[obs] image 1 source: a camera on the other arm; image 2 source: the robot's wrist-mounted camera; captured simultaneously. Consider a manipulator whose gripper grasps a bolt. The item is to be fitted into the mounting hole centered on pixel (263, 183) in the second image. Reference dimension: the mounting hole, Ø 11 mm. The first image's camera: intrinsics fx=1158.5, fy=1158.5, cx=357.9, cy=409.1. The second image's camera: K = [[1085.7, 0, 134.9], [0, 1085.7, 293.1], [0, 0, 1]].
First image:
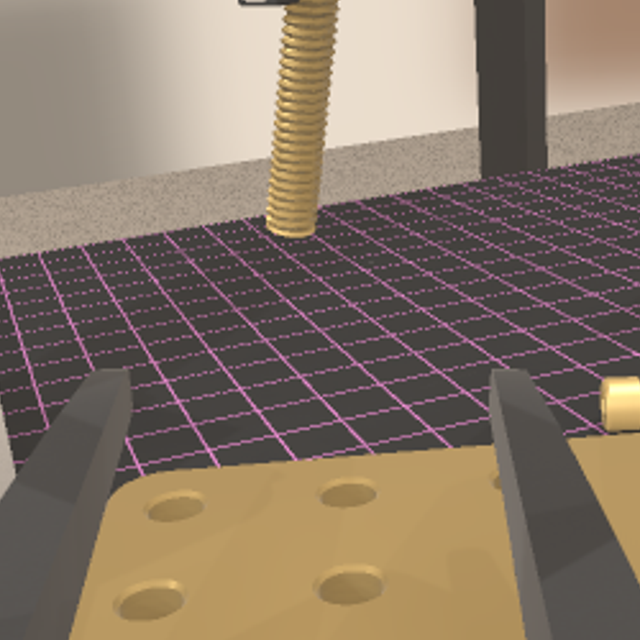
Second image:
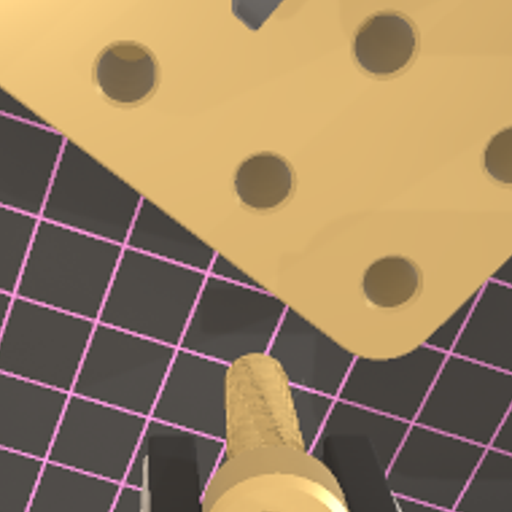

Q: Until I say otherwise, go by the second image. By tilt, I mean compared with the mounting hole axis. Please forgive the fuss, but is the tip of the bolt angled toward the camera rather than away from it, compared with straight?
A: No
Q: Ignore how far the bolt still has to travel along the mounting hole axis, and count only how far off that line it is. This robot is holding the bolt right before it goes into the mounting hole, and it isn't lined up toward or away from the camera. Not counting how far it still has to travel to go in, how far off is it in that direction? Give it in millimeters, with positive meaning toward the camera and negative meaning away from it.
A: -15 mm
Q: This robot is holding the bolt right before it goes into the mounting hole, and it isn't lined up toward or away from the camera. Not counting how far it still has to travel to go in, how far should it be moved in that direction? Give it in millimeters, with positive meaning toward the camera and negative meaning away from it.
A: +15 mm
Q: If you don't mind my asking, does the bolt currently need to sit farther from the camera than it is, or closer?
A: closer
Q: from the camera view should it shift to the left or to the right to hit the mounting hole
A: to the right
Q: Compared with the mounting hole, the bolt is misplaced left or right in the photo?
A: Left
